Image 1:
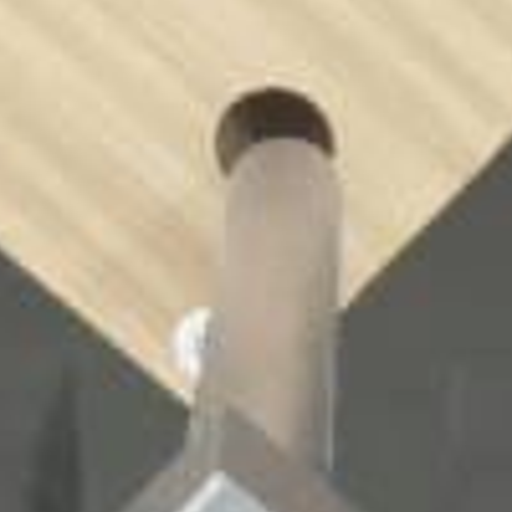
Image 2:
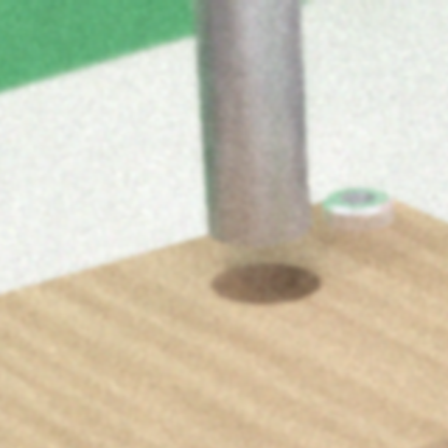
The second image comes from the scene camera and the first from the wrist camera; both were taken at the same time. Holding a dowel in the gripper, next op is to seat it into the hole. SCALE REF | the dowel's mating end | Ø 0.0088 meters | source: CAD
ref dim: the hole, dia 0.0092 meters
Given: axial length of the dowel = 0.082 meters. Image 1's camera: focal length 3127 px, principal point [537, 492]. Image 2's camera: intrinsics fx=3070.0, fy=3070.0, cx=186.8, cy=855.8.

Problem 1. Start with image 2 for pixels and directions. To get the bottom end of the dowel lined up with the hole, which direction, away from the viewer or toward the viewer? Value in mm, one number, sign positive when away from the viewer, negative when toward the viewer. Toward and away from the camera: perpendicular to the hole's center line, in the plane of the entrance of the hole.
-2.6

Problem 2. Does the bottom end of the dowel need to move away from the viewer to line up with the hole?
No

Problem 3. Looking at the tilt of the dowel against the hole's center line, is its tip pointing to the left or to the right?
Right

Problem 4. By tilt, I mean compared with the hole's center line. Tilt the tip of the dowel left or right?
Left

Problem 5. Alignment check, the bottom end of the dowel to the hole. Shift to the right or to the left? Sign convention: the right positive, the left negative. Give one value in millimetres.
0.5
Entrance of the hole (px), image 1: [274, 145]
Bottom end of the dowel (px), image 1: [285, 193]
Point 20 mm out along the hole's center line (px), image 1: [256, 233]
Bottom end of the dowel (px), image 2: [259, 227]
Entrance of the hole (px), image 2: [266, 283]
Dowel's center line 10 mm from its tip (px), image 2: [252, 110]
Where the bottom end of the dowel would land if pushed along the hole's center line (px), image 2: [260, 271]
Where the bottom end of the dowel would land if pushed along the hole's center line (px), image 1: [288, 177]
